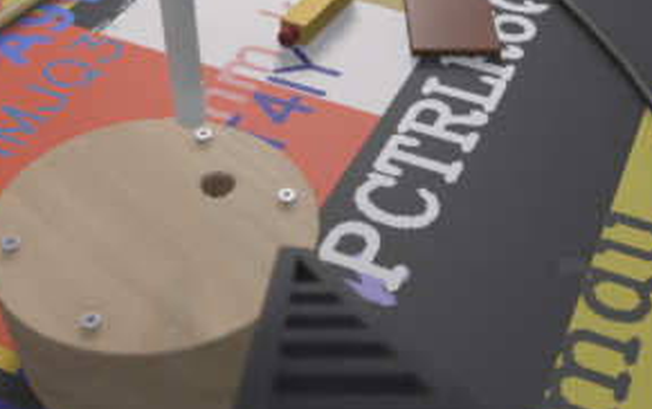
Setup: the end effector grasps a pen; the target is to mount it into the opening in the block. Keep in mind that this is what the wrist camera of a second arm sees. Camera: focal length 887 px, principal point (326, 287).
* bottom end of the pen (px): (191, 121)
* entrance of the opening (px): (217, 184)
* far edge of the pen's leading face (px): (190, 114)
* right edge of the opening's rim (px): (233, 182)
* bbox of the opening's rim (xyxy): [200, 173, 233, 195]
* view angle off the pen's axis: 52°
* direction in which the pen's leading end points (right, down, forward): [-0.02, 0.66, 0.75]
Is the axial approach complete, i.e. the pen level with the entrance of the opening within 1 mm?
no
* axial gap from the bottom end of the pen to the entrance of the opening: 19.5 mm
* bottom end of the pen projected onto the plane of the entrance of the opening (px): (198, 178)
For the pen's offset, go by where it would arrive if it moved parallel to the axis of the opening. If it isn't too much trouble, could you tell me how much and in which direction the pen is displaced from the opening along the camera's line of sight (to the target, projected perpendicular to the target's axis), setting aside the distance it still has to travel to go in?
2.9 mm away from the camera
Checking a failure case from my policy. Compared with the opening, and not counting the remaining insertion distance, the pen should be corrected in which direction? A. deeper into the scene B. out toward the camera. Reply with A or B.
B
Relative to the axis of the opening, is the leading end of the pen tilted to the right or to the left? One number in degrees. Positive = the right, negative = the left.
0
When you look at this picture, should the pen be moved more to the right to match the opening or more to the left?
right
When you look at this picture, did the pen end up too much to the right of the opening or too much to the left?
left
